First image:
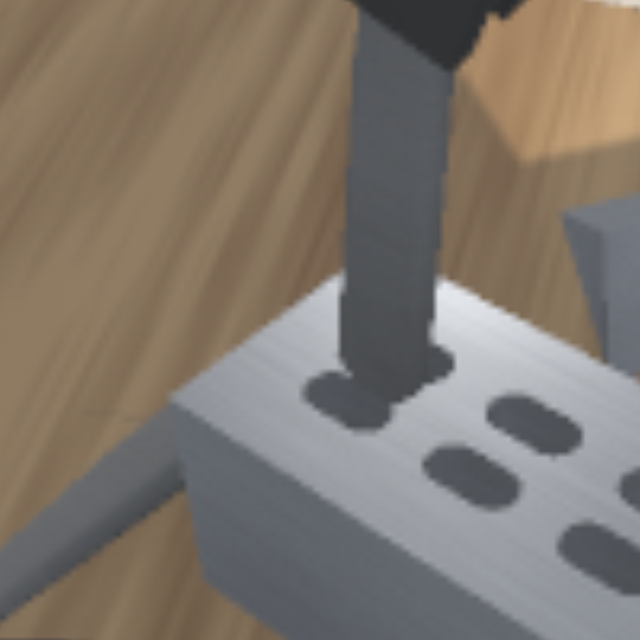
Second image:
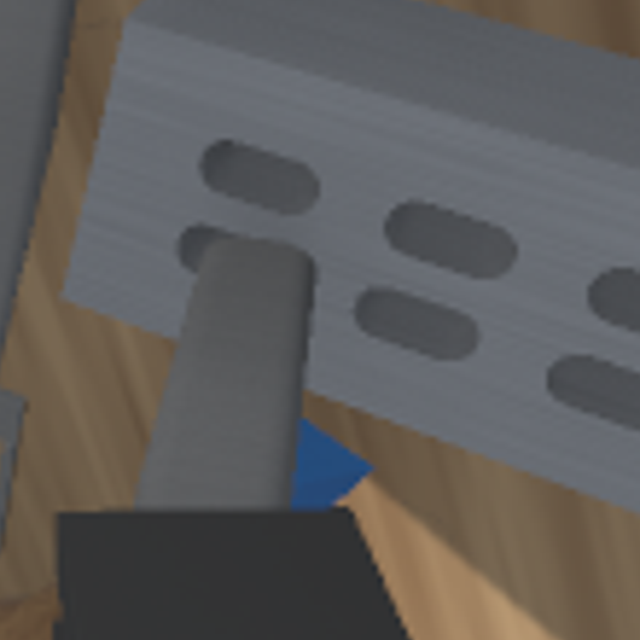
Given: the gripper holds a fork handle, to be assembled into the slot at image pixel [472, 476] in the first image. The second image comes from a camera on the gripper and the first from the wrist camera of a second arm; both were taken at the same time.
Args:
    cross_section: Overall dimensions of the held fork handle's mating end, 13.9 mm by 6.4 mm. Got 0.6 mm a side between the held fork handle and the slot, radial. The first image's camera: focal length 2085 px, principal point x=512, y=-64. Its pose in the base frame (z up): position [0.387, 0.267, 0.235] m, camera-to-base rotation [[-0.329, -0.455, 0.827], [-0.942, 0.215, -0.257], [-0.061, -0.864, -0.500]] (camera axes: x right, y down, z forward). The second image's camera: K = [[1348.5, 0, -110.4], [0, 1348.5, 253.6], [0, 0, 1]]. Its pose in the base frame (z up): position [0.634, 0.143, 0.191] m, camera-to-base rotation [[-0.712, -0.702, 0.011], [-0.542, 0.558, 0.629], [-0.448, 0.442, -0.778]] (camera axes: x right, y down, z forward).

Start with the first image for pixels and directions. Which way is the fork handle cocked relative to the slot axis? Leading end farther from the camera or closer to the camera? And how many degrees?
Farther, 3.2°

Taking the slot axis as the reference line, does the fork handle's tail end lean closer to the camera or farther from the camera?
Closer

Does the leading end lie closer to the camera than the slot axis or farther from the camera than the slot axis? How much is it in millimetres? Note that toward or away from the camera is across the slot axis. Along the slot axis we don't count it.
Farther, 17 mm

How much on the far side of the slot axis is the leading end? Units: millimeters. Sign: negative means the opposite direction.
17

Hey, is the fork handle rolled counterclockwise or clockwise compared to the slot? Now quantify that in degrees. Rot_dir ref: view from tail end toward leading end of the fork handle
Counterclockwise, 8.9°

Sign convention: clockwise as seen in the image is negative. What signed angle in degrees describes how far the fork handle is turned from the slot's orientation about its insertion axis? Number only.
8.9

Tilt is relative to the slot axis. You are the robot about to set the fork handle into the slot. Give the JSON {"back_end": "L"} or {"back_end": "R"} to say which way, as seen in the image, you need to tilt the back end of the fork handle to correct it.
{"back_end": "L"}

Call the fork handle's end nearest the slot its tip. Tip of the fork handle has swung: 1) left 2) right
1
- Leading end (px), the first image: x=381, y=387
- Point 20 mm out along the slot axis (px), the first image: x=461, y=360
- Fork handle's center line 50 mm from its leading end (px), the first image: x=401, y=97
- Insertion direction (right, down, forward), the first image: [0.06, 0.86, 0.50]
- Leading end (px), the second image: x=261, y=252
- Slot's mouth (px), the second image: x=415, y=324
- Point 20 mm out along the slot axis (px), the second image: x=389, y=410
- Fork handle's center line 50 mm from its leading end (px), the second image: x=216, y=479
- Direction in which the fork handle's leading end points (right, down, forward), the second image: [0.32, -0.43, 0.85]
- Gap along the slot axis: 2 mm
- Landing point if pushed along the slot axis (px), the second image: x=264, y=246
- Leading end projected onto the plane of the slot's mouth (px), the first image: x=382, y=397

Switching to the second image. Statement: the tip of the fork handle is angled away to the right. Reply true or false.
false

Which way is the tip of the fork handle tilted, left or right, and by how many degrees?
Left, 7.6 degrees
